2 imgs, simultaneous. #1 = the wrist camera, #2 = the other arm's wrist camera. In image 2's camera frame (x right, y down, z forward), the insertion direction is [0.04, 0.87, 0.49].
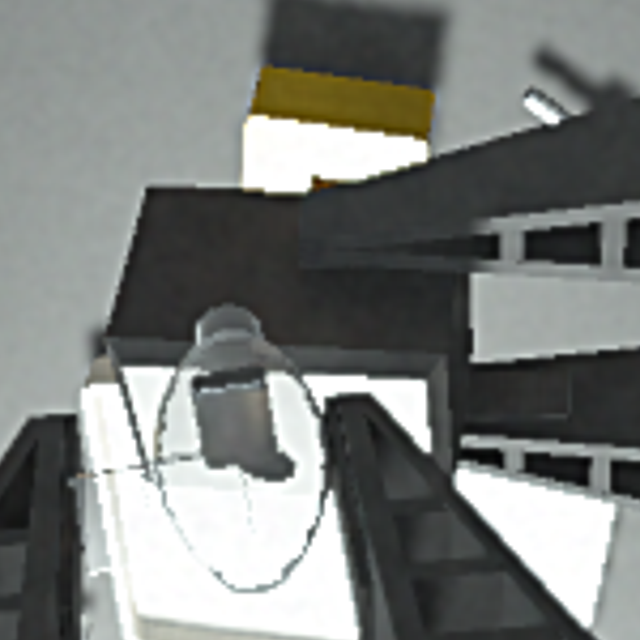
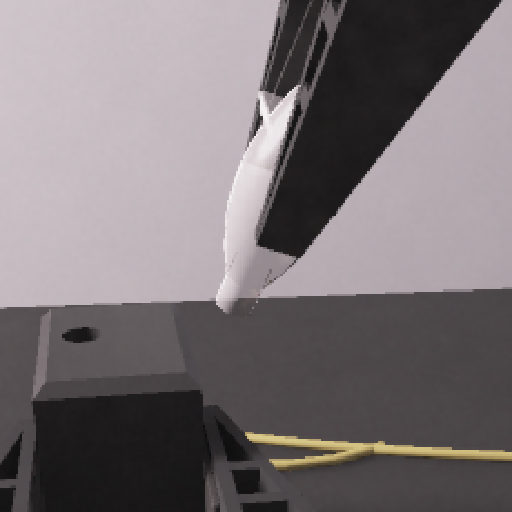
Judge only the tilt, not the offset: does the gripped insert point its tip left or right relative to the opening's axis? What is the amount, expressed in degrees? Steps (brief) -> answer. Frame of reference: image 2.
Tip at (233, 306)
10 mm back along its center line: (254, 258)
If it were straight, that would be at (233, 249)
The difference has a component of 20.2 px right
At about 5.93 px/mm, that's 20.2 / 5.93 = 3.4 mm
Its back end leans asin(3.4 / 10) = 20° that way, so its tip points left
Answer: Left, 20°
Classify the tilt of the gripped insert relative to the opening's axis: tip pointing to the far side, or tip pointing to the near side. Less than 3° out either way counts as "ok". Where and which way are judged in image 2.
Far side
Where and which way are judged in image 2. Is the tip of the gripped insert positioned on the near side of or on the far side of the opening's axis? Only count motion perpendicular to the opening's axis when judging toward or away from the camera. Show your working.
Image 2: tip at (233, 306), opening at (82, 334)
Image 1: tip at (228, 332), opening at (266, 464)
Let g be the gap along the axis, d the offset away from image 2's camera, and s the offset to the right in image 2
s ≈ 26.7 mm
In image 2 it looks 2.9 mm out along the axis: 0.93 g + 0.36 d - 0.03 s = 2.9
In image 1 it looks -6.6 mm across the axis (right is positive): -0.98 d - 0.18 s = -6.6
Solving: g = 3.3 mm, d = 1.8 mm
Answer: Far side
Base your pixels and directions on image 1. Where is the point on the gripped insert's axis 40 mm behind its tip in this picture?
(253, 559)
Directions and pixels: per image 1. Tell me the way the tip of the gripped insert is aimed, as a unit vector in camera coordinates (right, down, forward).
[-0.07, -0.54, 0.84]
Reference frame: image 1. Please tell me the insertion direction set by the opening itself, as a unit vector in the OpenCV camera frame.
[0.17, -0.80, 0.58]
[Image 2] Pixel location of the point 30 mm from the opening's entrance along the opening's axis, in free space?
(65, 157)
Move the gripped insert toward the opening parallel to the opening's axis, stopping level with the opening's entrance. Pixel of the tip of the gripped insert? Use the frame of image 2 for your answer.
(233, 324)
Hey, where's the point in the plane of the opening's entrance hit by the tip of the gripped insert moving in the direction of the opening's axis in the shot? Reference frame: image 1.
(233, 308)
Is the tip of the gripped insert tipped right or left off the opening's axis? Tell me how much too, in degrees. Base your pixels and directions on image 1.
Left, 10°
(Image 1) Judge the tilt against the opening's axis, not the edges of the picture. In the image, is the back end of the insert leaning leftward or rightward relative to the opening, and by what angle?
Rightward, 10°
